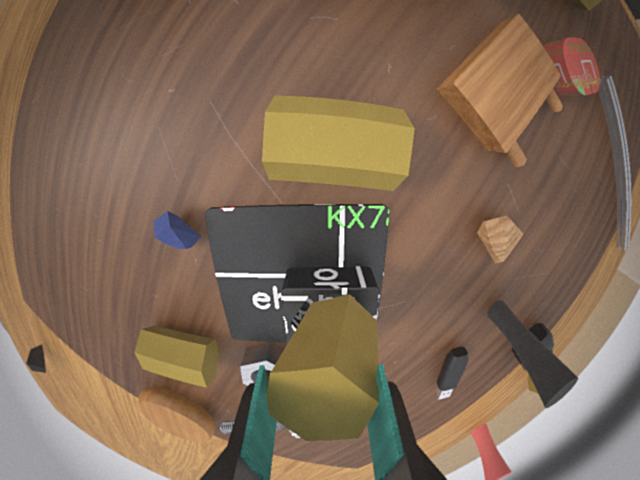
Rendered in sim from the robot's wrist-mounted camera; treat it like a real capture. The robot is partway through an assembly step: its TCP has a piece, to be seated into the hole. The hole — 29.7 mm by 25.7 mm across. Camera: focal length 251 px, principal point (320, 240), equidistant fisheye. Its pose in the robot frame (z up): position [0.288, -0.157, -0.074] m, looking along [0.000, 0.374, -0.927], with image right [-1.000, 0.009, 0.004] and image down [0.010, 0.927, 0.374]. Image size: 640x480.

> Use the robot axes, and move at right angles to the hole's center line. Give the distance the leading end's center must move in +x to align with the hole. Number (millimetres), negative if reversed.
3

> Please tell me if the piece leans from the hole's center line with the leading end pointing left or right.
Right

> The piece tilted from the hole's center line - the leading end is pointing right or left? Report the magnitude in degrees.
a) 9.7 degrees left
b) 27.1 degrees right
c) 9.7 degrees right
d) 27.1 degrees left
c

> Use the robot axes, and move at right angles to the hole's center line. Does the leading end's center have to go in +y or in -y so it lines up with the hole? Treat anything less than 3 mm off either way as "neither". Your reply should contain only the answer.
neither

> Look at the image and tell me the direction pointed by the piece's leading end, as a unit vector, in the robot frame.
[-0.19, 0.23, -0.95]

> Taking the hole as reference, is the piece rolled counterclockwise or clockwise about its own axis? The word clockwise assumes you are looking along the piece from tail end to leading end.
Counterclockwise

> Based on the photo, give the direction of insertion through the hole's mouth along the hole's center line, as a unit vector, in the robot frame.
[0.00, 0.00, -1.00]

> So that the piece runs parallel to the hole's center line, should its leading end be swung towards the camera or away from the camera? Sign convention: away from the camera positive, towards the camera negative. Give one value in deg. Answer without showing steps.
-14.5

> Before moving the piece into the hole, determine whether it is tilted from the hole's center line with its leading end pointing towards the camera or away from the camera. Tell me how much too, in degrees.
Away, 14.5 degrees

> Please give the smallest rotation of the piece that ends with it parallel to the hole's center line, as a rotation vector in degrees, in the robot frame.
[-14, -11, 0]

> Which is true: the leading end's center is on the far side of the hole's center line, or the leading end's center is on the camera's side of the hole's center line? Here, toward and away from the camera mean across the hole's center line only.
Camera's side

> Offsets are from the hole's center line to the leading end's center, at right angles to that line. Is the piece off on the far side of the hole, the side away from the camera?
No
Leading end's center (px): (339, 328)
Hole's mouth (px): (330, 322)
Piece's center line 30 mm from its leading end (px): (324, 383)
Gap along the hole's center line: 5 mm
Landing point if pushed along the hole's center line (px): (338, 319)
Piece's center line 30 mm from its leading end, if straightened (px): (346, 400)
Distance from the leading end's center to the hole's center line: 3 mm
